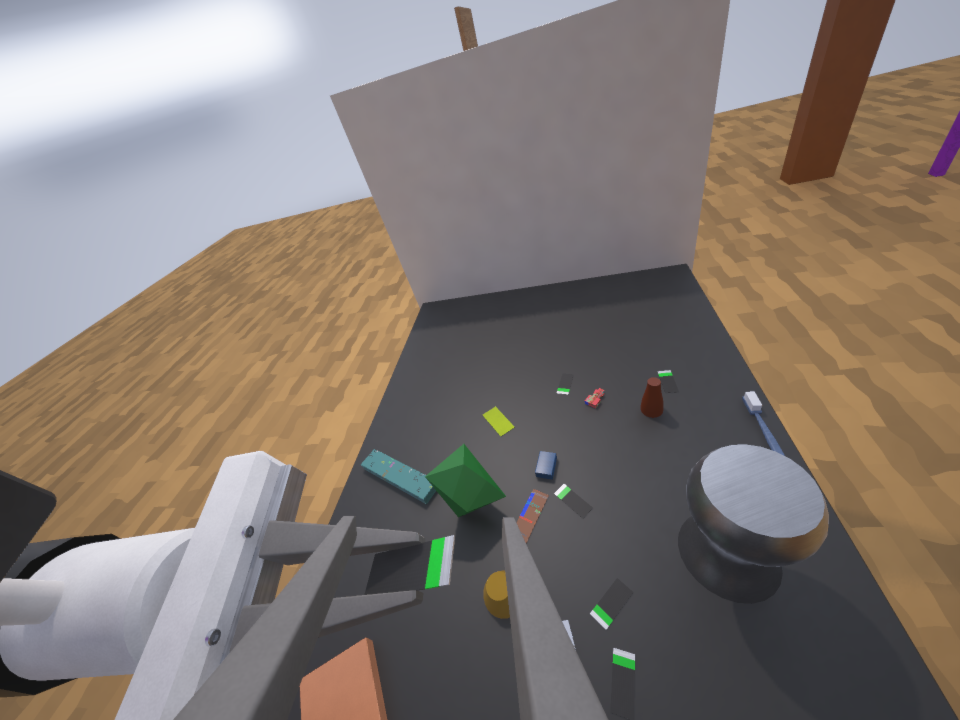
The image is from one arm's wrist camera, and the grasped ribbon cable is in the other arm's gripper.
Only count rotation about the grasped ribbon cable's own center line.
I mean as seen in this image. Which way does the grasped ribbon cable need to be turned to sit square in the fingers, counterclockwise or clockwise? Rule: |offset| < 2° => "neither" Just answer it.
counterclockwise
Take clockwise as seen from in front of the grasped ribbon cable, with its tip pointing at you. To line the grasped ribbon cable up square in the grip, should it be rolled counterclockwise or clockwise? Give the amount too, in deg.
counterclockwise, 11.7°
